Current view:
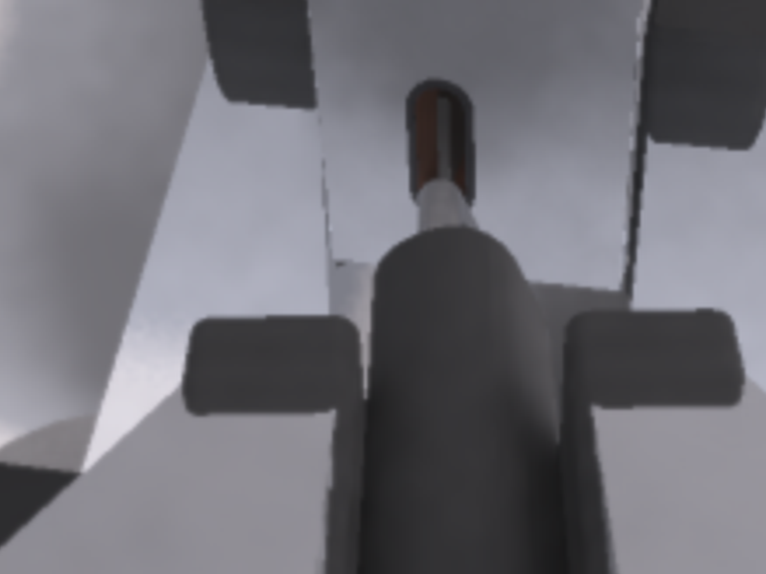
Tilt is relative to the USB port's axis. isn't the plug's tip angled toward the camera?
no

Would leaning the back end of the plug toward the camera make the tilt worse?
Yes

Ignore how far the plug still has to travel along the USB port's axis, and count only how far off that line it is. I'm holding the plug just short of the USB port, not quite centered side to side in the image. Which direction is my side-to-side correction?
Leftward.

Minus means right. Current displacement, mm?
-2.7 mm

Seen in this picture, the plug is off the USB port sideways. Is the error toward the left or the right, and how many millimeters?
Toward the right, 2.7 mm

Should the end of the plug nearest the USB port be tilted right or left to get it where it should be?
right

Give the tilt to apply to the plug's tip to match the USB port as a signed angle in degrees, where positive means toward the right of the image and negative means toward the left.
+11°

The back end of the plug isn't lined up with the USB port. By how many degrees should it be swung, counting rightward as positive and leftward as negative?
-11°

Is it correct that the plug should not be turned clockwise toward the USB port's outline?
No

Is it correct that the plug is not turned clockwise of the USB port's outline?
Yes

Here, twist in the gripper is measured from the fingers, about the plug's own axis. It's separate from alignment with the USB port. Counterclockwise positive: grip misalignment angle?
+23°

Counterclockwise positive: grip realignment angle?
-23°
